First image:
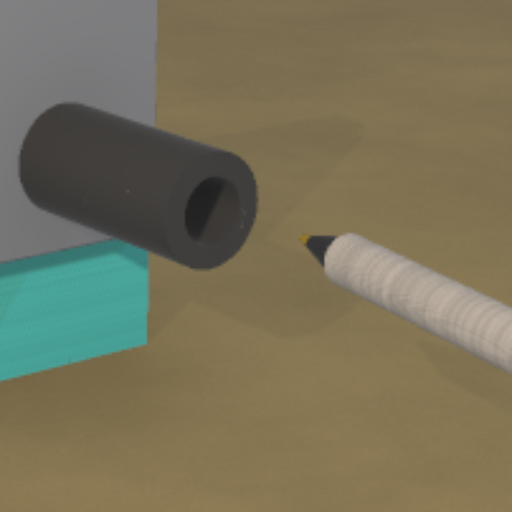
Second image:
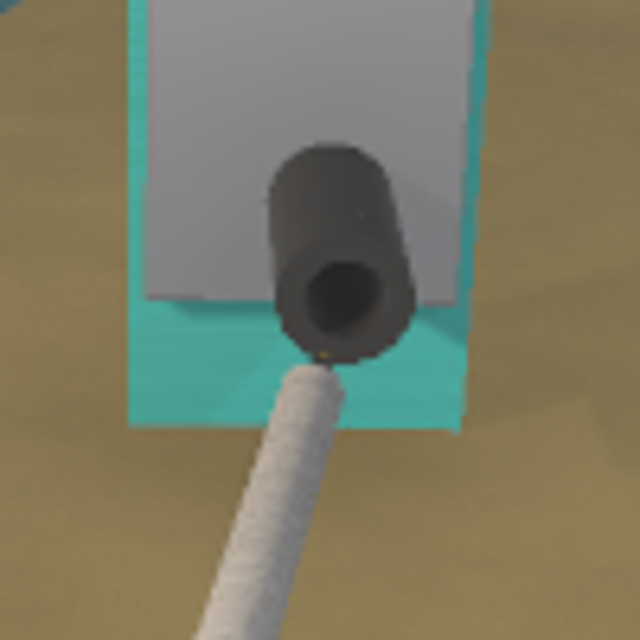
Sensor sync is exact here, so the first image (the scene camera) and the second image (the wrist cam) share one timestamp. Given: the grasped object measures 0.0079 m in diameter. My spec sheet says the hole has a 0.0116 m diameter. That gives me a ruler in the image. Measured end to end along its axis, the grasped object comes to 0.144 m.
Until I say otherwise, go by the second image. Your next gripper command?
Tilt the grasped object's rear end 10° right, pivoting on its leading end. Move the grasped object 0.004 m right and 0.003 m away from the camera. Then guide it straight in.
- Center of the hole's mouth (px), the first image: (212, 211)
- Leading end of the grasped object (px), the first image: (301, 237)
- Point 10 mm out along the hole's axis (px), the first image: (253, 225)
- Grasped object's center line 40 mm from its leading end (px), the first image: (460, 315)
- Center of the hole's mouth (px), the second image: (345, 299)
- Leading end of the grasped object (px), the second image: (324, 354)
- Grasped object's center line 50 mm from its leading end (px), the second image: (269, 533)
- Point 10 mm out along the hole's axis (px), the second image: (349, 327)
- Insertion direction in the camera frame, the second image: [0.01, -0.51, 0.86]
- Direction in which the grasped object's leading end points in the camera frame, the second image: [0.18, -0.50, 0.84]
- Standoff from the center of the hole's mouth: 0.026 m
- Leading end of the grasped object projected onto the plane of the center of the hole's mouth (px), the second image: (315, 280)
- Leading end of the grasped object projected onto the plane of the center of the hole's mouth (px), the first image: (192, 198)

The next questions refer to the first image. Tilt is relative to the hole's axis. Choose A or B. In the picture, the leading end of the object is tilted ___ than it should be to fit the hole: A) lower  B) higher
B

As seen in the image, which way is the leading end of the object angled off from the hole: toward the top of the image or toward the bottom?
top
